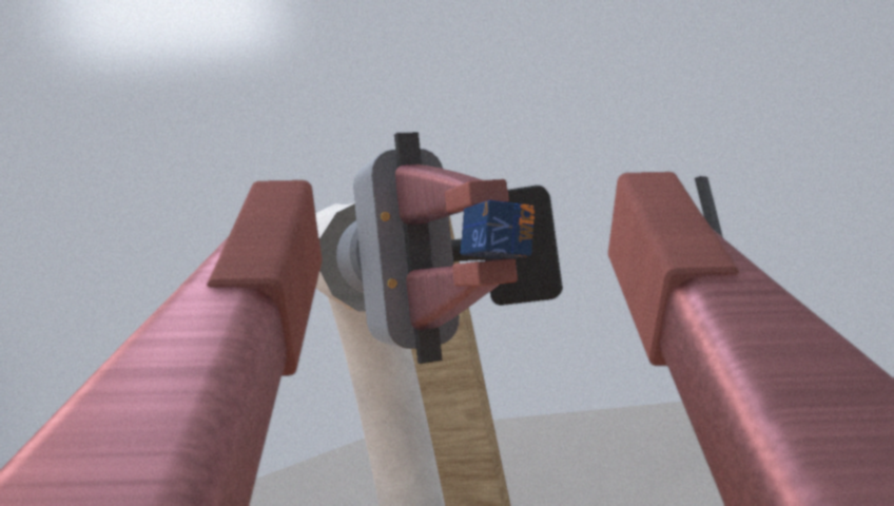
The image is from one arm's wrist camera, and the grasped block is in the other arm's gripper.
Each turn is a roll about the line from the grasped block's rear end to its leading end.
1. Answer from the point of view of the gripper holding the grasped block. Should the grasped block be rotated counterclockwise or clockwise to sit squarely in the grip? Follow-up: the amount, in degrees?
clockwise, 11°
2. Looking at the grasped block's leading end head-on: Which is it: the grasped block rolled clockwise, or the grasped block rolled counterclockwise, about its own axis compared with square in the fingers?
clockwise
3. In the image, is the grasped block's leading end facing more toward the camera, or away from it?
toward
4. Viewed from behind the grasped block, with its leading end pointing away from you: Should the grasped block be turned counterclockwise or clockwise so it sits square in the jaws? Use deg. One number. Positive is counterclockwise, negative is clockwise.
-11
